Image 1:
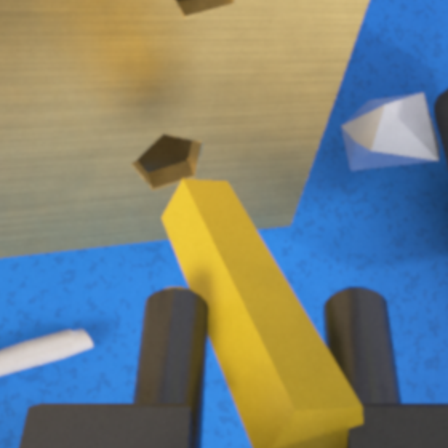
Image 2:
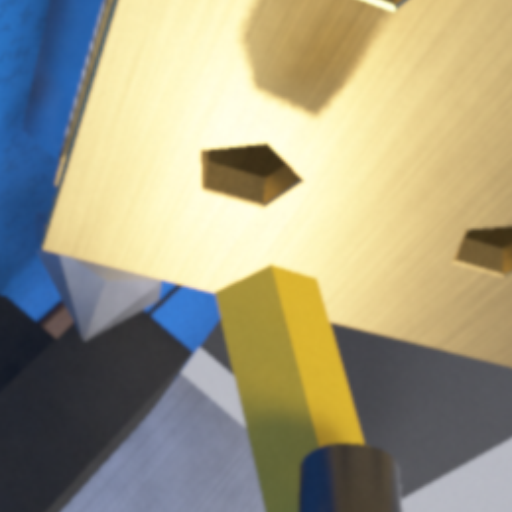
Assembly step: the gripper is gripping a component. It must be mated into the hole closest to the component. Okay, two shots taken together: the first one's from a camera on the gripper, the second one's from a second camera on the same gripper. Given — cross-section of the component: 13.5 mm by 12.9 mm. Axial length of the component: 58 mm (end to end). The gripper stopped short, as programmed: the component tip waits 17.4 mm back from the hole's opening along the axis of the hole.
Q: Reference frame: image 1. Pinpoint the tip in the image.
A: [199, 208]
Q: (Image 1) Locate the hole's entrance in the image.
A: [169, 162]
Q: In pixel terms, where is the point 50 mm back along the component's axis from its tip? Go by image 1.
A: [293, 397]
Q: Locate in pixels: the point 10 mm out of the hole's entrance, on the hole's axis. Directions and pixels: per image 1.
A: [183, 196]
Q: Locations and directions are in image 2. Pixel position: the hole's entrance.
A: [247, 175]
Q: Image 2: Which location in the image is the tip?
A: [264, 293]
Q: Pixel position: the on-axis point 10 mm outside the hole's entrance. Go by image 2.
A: [241, 237]
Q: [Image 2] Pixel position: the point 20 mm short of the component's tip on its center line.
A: [300, 433]
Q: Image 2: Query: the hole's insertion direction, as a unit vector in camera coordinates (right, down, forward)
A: [0.06, -0.90, 0.44]
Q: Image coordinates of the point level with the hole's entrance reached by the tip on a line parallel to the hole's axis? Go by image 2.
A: [274, 184]
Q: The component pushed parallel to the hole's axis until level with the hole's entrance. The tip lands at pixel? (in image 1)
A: [173, 146]
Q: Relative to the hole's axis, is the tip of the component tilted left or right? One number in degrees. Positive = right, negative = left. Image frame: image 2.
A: -17
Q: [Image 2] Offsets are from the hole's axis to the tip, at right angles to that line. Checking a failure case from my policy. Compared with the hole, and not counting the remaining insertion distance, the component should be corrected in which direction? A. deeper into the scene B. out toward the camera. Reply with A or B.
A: B
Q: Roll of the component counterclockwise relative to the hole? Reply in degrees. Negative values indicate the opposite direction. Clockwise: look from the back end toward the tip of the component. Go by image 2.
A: 13
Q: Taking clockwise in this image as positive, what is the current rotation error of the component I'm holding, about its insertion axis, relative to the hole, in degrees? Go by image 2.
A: -13°
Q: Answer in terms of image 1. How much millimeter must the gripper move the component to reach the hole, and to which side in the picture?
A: 1.9 mm to the left
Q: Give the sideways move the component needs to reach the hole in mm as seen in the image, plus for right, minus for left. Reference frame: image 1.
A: -1.9 mm
